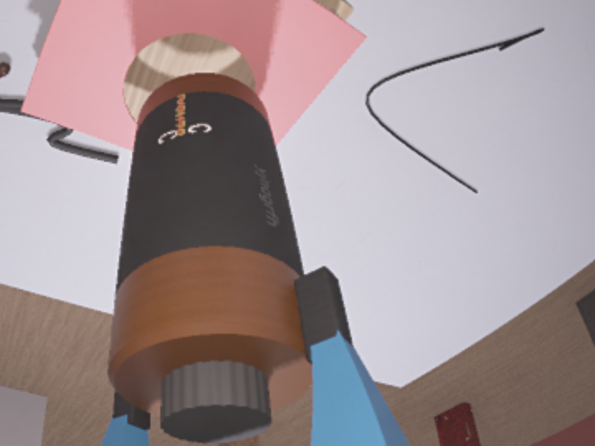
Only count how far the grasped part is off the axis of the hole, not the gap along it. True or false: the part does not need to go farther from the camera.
True

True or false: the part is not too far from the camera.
False

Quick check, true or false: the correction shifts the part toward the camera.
True

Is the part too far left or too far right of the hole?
right
